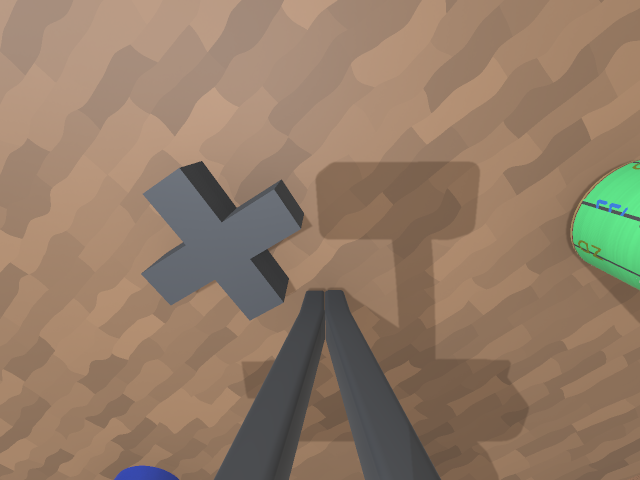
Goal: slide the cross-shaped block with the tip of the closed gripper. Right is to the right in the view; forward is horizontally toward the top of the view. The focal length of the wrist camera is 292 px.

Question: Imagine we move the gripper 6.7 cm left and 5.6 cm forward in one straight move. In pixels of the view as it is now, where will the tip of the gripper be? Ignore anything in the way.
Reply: (176, 200)

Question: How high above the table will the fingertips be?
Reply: 0.5 cm

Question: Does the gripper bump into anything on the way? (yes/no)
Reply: yes
